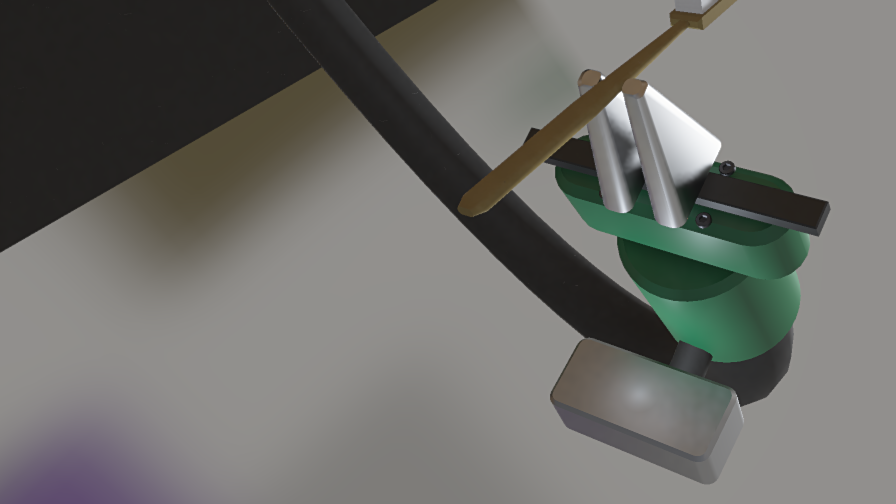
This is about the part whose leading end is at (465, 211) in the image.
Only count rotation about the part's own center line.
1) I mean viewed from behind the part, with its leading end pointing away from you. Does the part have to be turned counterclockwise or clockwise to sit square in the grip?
Counterclockwise
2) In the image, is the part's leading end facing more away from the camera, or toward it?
Toward
